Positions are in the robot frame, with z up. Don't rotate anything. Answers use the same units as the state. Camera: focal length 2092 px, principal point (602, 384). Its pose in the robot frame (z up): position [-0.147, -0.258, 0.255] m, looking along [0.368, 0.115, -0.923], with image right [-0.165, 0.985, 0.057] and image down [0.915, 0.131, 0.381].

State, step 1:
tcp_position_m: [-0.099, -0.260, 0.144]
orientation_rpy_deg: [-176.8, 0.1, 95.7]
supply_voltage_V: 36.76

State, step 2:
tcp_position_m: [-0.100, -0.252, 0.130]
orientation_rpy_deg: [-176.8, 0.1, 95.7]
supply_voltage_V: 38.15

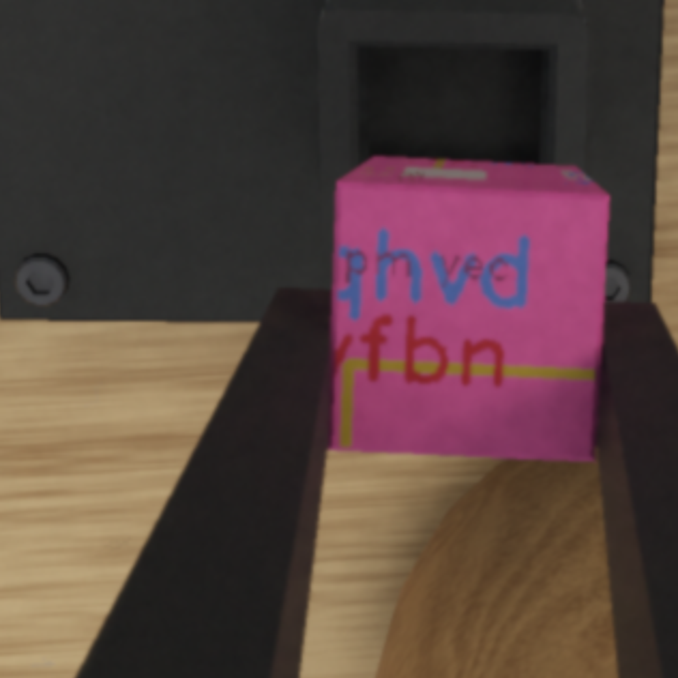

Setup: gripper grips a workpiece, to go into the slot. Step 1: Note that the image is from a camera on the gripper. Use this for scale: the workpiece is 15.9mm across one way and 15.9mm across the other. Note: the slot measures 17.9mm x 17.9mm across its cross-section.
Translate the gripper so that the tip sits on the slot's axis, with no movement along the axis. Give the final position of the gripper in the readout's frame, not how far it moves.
[-0.100, -0.254, 0.130]
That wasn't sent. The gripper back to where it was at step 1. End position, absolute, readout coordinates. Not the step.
[-0.099, -0.260, 0.144]
